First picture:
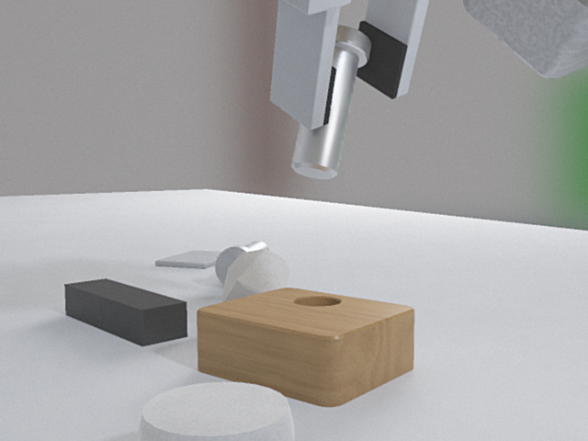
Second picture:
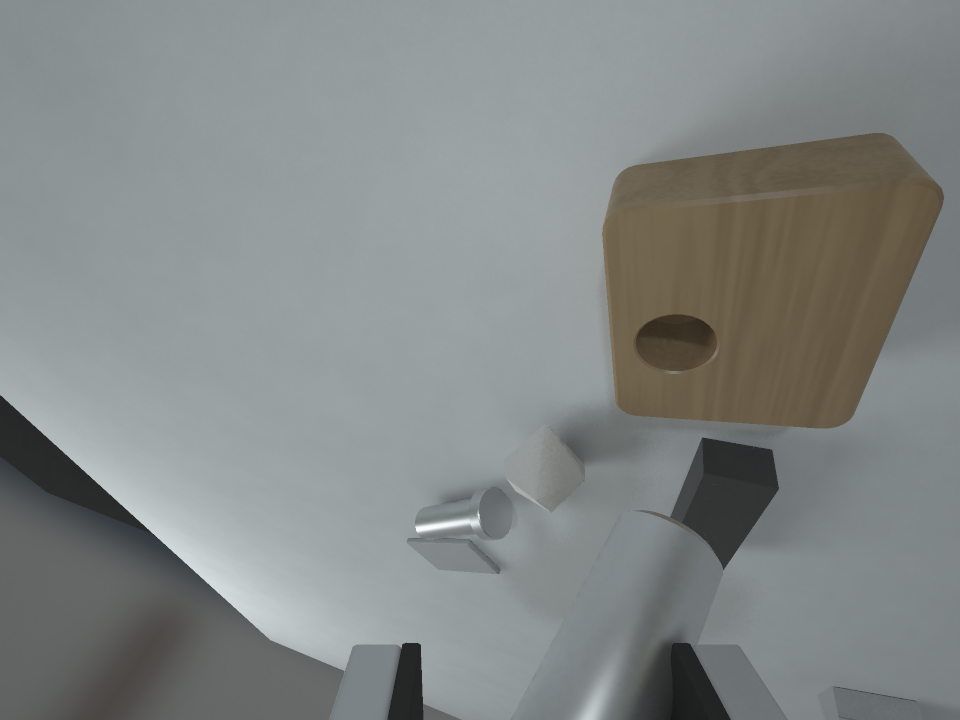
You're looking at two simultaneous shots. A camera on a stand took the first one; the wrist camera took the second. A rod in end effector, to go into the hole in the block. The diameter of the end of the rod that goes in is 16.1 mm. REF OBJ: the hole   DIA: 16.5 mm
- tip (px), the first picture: (313,173)
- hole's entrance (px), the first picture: (317,300)
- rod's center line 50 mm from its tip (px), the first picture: (340,39)
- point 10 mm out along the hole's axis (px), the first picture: (317,272)
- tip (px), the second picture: (669,539)
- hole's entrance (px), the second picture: (675,345)
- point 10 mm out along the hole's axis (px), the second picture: (674,377)
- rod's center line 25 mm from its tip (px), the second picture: (596,701)
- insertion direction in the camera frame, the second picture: [0.30, -0.68, 0.67]
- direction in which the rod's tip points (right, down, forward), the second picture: [0.59, -0.64, 0.50]
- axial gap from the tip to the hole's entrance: 44 mm
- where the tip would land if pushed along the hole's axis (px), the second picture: (673,351)
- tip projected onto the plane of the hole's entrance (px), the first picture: (313,300)
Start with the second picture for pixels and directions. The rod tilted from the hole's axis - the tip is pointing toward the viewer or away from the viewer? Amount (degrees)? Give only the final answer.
0°
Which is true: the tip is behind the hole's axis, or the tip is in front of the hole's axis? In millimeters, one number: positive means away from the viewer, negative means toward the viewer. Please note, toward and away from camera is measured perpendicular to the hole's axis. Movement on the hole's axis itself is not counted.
+2
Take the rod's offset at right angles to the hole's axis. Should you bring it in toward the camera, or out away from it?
In toward the camera
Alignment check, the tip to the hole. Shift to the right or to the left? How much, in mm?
0 mm
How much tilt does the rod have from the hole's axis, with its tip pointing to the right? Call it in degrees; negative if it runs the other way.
+19
